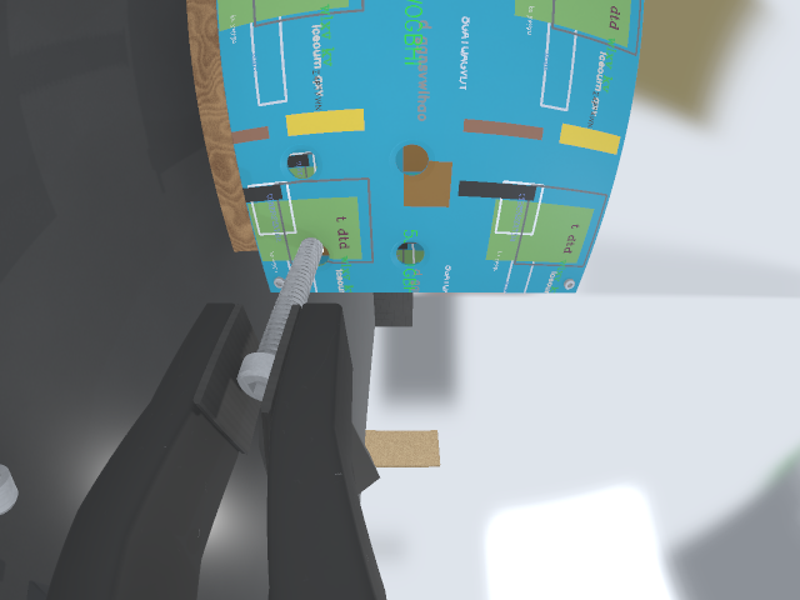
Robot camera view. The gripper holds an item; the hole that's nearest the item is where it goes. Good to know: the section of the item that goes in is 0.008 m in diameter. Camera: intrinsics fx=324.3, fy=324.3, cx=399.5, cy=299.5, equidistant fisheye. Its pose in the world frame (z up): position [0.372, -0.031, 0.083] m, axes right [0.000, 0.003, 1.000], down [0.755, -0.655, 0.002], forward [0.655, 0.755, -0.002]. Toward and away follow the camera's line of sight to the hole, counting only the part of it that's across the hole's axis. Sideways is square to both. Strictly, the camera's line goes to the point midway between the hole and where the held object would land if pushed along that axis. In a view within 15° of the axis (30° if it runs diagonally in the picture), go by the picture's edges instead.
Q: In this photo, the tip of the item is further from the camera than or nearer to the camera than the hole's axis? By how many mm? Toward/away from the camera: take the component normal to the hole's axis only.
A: nearer, 4.5 mm
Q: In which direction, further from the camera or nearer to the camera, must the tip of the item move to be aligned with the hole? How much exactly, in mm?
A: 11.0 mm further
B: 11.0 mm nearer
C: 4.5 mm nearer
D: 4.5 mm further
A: D
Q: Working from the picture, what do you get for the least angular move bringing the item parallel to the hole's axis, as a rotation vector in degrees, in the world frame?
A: [0, 0, -1]
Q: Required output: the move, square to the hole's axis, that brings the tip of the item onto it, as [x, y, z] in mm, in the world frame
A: [4.9, 0.0, -0.2]
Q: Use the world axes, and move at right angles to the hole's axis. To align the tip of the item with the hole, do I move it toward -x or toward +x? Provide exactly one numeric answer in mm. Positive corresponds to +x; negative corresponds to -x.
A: 4.9
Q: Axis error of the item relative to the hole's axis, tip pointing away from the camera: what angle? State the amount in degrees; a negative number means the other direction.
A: -1
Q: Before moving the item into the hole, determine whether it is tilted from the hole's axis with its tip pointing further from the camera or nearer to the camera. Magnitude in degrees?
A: nearer, 1°
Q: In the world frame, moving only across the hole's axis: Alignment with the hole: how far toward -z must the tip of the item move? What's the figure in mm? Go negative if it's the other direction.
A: 0.2
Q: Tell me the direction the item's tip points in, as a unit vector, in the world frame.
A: [-0.02, 1.00, 0.00]
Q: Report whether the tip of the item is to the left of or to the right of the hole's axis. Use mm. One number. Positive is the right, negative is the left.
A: -2.1
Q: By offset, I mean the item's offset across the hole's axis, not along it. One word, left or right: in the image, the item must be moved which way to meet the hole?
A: right
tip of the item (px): (312, 247)
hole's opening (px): (315, 256)
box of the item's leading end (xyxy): [300, 237, 323, 256]
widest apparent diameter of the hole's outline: 28 px
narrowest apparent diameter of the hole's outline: 22 px
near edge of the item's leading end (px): (315, 238)
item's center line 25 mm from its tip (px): (293, 298)
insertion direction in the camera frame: [0.00, -0.66, 0.76]
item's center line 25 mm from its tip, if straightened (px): (292, 296)
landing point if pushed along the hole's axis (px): (313, 243)
